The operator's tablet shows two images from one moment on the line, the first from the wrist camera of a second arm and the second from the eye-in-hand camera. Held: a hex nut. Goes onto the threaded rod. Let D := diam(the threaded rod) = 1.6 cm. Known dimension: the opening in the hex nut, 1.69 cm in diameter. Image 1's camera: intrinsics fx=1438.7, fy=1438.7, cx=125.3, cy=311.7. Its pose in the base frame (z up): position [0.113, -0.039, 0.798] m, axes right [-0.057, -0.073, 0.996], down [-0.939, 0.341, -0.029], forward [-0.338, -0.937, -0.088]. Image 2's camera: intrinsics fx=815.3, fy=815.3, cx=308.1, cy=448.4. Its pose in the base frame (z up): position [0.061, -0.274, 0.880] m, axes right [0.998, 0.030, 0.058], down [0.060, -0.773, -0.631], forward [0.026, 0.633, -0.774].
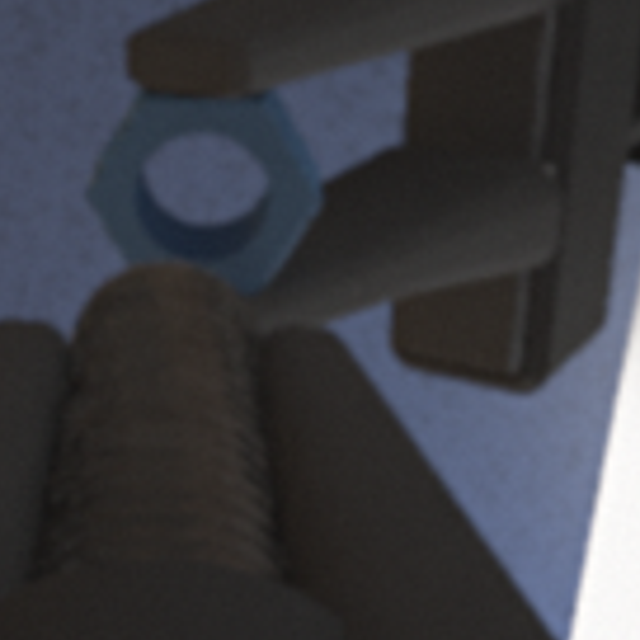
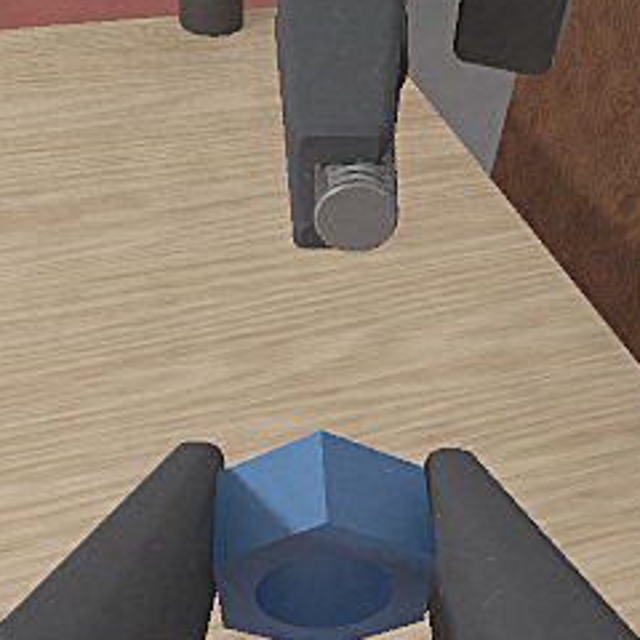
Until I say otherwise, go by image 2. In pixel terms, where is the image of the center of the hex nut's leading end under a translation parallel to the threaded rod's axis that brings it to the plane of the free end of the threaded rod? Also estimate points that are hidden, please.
x=328, y=201

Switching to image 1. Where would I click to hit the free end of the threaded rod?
x=165, y=349

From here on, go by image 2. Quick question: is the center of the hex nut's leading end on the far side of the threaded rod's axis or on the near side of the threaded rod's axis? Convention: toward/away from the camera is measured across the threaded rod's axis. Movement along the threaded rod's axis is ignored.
near side

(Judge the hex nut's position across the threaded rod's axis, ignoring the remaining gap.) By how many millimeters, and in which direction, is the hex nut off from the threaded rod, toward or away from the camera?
4.3 mm toward the camera

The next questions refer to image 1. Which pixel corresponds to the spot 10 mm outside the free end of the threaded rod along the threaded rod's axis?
x=166, y=307

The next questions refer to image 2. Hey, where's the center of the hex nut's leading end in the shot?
x=319, y=503

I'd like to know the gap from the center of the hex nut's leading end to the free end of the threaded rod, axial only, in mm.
64.5

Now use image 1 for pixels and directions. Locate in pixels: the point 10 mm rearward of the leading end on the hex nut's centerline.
x=205, y=173

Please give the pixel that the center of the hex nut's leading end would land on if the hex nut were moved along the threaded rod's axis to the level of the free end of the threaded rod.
x=215, y=408

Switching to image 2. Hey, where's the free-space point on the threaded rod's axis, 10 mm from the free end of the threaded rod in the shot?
x=356, y=256

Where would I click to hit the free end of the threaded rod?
x=356, y=220

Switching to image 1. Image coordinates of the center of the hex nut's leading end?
x=201, y=199

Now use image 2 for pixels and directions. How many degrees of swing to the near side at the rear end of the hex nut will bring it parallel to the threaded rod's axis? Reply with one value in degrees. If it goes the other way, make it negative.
-4

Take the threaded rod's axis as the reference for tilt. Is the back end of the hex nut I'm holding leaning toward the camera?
Yes.

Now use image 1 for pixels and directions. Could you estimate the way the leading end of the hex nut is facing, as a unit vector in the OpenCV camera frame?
[-0.10, 0.41, -0.91]

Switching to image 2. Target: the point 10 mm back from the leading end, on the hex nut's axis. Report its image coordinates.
x=323, y=568

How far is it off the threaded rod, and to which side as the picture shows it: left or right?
5.1 mm to the left

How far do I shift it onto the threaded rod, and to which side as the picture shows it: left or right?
5.1 mm to the right

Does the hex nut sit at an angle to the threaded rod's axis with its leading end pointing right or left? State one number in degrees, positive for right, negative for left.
-4

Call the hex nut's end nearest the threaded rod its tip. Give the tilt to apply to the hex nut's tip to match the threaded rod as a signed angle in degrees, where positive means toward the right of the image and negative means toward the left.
+4°
